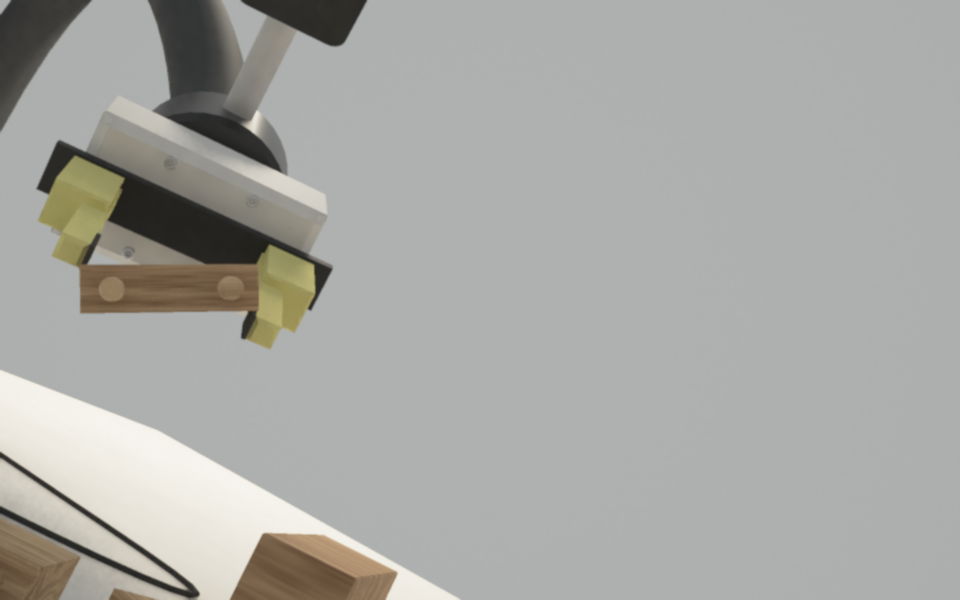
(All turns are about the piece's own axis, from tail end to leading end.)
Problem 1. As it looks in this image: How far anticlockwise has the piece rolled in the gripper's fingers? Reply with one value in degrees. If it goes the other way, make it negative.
25
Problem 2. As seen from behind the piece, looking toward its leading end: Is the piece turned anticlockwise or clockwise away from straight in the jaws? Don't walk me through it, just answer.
Clockwise
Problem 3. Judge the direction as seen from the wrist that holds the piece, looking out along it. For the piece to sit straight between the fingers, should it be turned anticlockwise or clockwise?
Anticlockwise
